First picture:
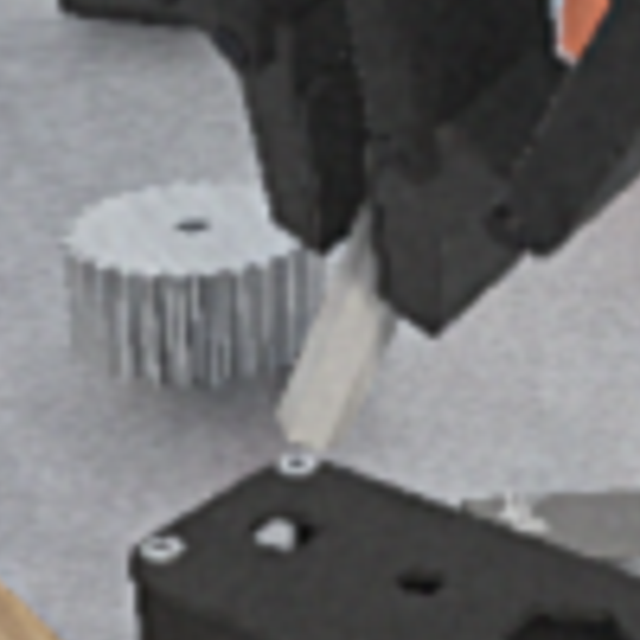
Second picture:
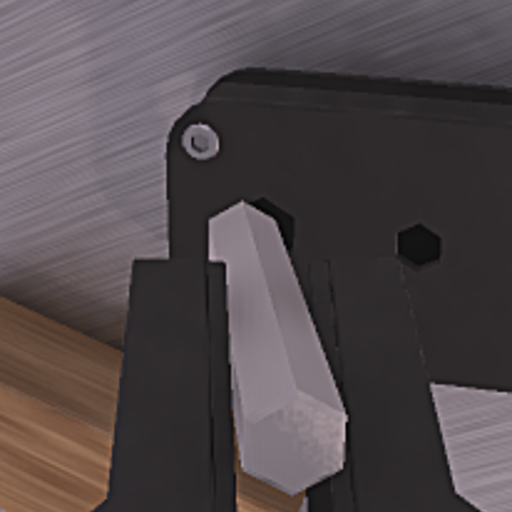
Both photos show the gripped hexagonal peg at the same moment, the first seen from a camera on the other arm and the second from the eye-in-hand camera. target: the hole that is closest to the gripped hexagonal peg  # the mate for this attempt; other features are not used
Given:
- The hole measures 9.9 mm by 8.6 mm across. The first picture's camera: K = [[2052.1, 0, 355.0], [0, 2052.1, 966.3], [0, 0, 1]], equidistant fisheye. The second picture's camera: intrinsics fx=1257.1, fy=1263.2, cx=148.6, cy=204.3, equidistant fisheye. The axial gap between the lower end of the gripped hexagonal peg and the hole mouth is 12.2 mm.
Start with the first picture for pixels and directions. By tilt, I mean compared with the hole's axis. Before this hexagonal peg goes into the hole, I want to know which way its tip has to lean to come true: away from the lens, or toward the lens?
Toward the lens

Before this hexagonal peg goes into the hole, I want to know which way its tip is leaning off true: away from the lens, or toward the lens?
Away from the lens

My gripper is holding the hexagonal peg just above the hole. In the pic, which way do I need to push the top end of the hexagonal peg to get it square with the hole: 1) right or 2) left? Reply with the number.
2

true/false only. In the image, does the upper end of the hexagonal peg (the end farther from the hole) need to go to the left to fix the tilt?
true

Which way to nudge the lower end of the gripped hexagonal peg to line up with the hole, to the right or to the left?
Left

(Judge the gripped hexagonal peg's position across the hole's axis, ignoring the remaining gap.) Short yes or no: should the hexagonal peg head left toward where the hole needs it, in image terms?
Yes

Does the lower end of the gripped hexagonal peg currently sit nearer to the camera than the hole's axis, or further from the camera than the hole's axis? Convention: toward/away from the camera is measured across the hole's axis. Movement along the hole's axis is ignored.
Further

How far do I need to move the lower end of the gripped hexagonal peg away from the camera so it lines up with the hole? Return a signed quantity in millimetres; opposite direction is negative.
-3
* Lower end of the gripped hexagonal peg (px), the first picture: (309,432)
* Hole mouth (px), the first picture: (287,528)
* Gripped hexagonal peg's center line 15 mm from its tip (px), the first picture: (350,336)
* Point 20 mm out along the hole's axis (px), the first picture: (282,388)
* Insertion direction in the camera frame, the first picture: [0.01, 0.74, 0.68]
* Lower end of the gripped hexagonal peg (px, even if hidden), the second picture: (241,236)
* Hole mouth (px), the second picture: (262,231)
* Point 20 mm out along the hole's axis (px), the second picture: (219,294)
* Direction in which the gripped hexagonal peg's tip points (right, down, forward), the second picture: [0.00, -0.25, 0.97]
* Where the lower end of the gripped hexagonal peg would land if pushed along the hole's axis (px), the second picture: (266,201)
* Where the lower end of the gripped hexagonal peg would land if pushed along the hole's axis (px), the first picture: (311,515)

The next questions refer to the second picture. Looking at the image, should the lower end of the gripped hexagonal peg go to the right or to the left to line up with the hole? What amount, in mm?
0 mm

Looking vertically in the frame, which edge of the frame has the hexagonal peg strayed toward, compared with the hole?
The top edge
